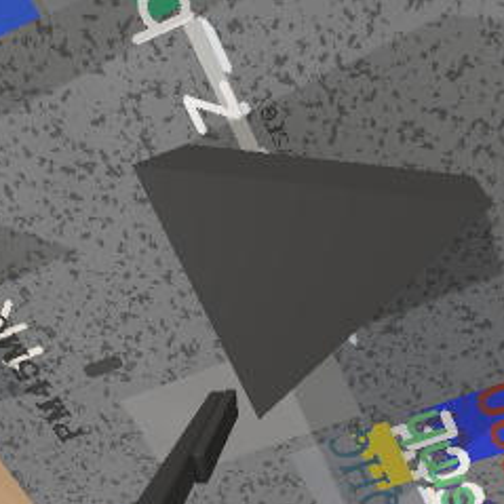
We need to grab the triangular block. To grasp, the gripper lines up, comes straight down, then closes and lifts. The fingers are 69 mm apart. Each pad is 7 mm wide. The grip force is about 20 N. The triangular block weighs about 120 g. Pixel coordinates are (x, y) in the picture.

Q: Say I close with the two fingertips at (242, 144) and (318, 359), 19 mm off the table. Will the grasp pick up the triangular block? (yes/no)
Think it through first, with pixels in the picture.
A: Way in: clear.
The fingers overlap it by 23 mm from their tips.
Width at the pads: 61 mm
Once gripped, the pads press on it about 25° from head-on.
Weight: about 120 g
Center of mass: (305, 249), 8 mm horizontally from the middle of where it's gripped
The pads can hold that.
Answer: yes
